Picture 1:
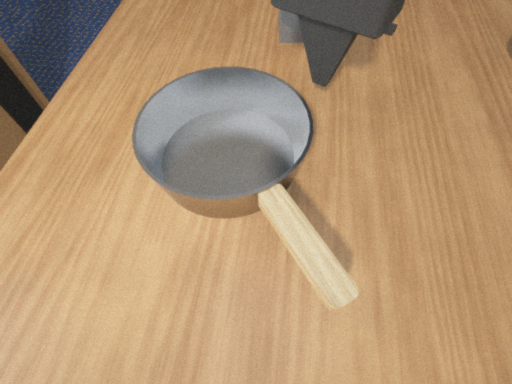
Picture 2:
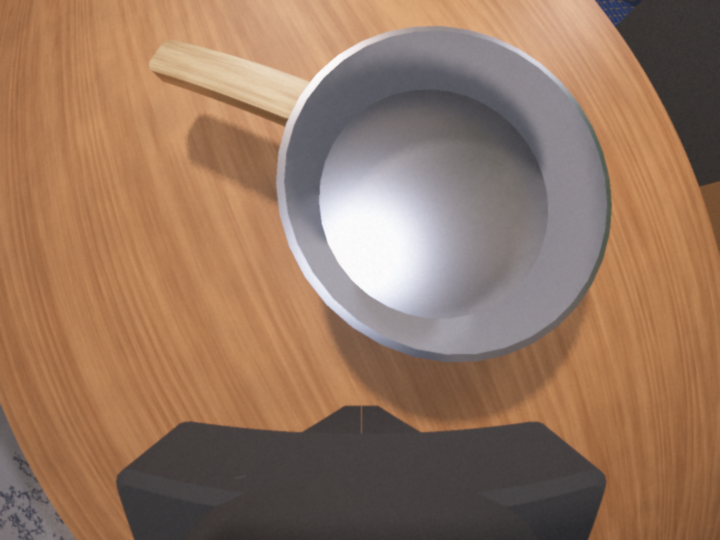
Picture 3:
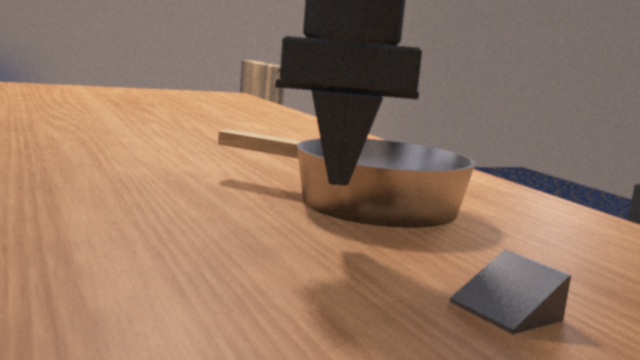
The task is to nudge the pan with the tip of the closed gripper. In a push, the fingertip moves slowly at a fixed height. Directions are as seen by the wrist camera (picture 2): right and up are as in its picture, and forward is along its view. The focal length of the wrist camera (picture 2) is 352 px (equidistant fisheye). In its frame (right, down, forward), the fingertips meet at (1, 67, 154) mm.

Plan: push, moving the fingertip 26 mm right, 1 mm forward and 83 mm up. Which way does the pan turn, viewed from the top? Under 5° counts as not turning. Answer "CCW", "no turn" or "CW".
no turn

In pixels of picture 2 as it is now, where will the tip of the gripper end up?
(419, 233)
